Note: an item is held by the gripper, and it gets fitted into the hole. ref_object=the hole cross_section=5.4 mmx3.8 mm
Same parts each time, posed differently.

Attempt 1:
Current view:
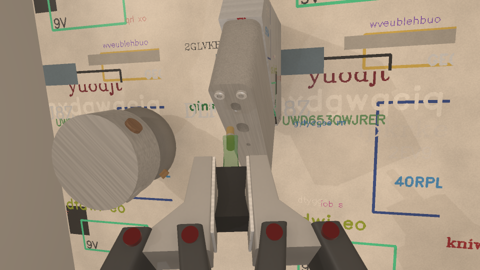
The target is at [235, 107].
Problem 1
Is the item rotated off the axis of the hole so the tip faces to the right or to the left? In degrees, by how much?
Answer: 8 degrees left
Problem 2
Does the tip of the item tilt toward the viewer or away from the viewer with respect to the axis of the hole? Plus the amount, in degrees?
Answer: 10 degrees away
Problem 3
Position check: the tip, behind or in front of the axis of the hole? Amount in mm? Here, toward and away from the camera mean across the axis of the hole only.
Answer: 5.5 mm behind
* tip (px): [230, 129]
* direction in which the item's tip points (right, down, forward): [-0.04, -0.77, 0.63]

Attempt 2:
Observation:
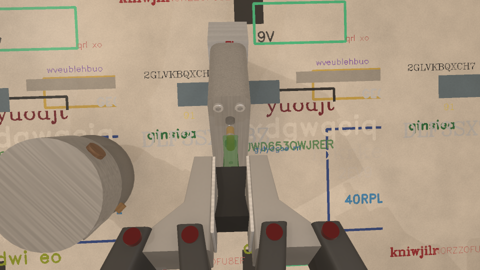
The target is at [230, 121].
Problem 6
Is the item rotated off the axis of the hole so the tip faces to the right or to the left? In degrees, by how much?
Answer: 0 degrees
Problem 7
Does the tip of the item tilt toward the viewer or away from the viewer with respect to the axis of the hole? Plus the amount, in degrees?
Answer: 0 degrees
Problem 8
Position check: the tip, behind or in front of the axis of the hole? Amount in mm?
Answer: 0.0 mm
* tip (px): [230, 129]
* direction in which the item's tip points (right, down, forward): [-0.04, -0.77, 0.63]

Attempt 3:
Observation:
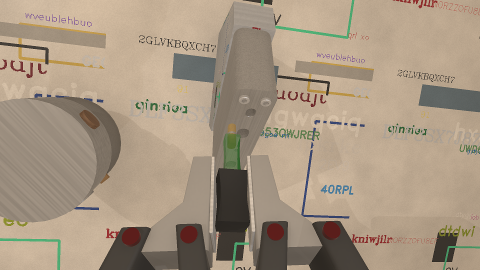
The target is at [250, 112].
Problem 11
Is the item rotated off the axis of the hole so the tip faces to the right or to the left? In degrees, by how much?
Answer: 0 degrees
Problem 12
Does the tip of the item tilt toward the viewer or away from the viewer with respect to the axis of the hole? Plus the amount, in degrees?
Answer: 0 degrees
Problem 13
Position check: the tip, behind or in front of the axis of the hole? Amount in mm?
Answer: 0.7 mm behind
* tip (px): [231, 126]
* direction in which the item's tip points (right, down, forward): [-0.01, -0.84, 0.54]

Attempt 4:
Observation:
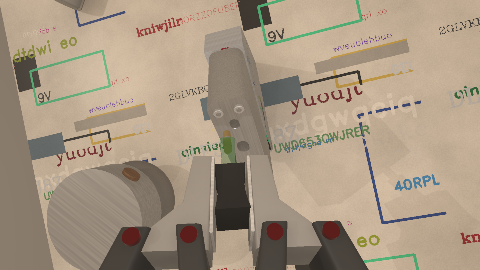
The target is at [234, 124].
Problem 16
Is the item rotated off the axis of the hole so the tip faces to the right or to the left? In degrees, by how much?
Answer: 2 degrees left
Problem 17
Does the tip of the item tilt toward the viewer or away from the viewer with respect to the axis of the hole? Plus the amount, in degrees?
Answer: 6 degrees away
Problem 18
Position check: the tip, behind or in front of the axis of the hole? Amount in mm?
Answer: 0.8 mm behind
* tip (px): [226, 134]
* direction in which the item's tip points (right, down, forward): [-0.08, -0.67, 0.74]

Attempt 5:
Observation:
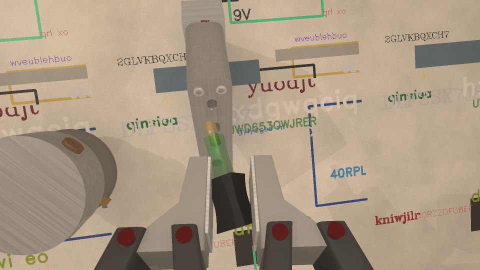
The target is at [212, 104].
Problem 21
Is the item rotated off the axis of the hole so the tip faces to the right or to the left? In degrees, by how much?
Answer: 10 degrees left
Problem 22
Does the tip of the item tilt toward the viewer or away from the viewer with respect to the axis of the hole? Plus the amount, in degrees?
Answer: 18 degrees toward
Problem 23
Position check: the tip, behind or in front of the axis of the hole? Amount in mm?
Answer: 0.1 mm behind
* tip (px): [209, 123]
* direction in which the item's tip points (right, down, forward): [-0.28, -0.91, 0.29]
